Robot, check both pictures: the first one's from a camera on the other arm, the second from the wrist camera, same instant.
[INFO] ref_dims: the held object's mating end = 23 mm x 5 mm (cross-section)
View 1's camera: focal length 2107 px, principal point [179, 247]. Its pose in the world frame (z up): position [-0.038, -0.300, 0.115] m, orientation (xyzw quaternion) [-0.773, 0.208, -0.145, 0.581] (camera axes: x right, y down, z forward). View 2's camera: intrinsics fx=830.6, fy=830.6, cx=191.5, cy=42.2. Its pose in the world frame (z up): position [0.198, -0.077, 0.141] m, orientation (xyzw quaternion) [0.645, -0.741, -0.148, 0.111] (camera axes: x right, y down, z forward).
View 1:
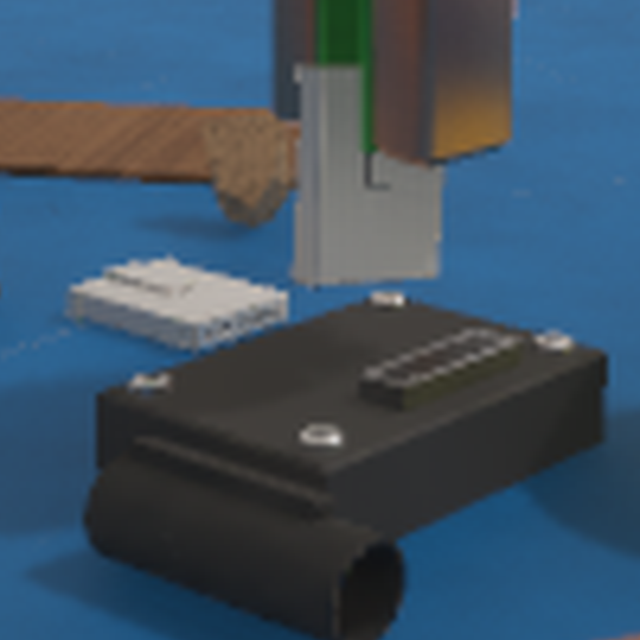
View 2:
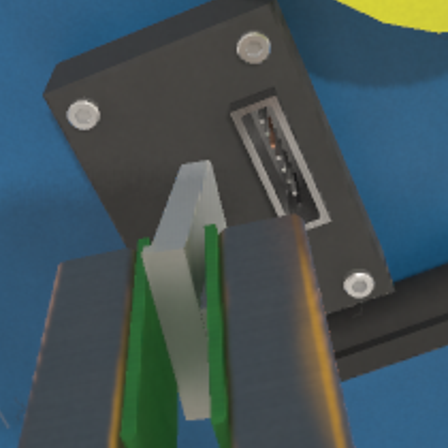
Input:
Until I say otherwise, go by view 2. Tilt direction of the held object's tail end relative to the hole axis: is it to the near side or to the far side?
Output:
near side

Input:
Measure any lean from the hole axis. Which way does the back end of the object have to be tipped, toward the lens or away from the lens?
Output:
Away from the lens

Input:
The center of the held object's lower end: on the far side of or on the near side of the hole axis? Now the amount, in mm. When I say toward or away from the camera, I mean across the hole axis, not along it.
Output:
far side, 4.9 mm

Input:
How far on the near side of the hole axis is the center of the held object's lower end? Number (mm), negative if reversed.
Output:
-4.9

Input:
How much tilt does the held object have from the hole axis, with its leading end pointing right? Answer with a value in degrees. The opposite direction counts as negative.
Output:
6

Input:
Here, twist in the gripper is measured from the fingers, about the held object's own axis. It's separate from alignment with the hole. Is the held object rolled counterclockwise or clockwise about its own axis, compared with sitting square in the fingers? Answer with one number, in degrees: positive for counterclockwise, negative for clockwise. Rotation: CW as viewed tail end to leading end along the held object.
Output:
-1

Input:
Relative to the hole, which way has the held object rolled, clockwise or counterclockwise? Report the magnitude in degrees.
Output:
clockwise, 10 degrees

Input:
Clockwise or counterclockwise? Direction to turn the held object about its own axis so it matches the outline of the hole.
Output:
counterclockwise
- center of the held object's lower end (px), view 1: [365, 279]
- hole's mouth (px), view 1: [441, 357]
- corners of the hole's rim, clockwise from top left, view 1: [371, 374], [478, 332], [509, 341], [403, 383]
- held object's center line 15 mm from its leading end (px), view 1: [371, 174]
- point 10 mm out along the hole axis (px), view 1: [443, 288]
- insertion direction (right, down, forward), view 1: [0.02, 0.96, 0.28]
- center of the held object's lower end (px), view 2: [211, 226]
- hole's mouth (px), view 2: [281, 168]
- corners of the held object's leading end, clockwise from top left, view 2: [180, 164], [210, 158], [241, 287], [212, 291]
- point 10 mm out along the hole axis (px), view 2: [286, 200]
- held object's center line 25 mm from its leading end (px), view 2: [190, 314]
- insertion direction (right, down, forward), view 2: [0.03, -0.36, 0.93]
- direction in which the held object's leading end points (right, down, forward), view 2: [0.13, -0.26, 0.96]
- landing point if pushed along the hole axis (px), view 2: [211, 197]
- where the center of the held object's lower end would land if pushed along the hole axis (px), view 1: [365, 337]
